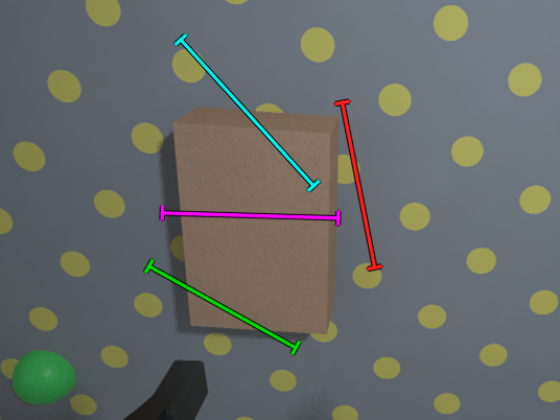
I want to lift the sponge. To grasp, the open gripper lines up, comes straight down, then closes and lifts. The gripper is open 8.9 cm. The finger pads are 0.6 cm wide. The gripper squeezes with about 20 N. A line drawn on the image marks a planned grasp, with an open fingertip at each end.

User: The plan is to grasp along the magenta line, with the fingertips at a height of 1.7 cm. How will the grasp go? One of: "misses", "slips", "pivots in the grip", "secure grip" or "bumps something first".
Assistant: secure grip
